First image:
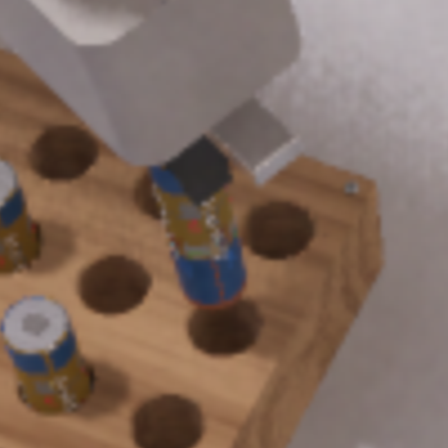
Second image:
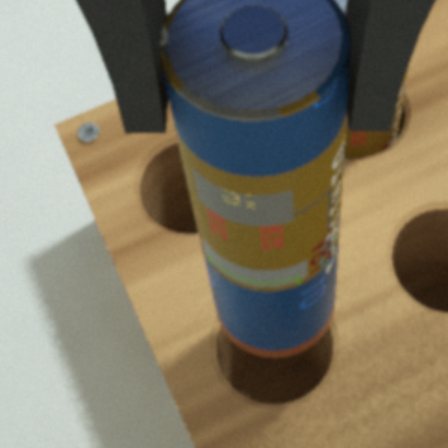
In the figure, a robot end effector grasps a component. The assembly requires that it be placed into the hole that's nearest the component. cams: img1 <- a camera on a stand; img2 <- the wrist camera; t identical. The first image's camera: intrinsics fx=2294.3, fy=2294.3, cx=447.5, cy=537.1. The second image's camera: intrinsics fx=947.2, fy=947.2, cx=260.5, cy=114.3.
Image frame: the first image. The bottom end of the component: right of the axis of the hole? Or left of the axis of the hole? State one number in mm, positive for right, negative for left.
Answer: -0.2

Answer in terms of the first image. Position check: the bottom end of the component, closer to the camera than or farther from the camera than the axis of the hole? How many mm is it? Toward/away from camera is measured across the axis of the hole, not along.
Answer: 0.6 mm farther

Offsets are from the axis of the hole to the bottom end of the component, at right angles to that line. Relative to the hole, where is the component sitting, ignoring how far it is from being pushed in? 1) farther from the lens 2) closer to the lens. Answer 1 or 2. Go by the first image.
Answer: 1

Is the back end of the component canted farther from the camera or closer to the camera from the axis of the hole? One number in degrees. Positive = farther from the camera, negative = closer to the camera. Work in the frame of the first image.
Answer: -0.6
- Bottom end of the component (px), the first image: [213, 282]
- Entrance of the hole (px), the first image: [223, 324]
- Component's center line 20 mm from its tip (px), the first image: [203, 241]
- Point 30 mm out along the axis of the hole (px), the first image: [211, 264]
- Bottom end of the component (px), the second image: [275, 299]
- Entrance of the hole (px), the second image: [274, 343]
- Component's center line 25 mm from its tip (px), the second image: [269, 226]
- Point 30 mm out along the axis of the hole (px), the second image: [268, 275]
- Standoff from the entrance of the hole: 20.5 mm
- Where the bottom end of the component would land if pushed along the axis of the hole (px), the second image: [278, 343]
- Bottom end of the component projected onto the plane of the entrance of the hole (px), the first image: [222, 322]
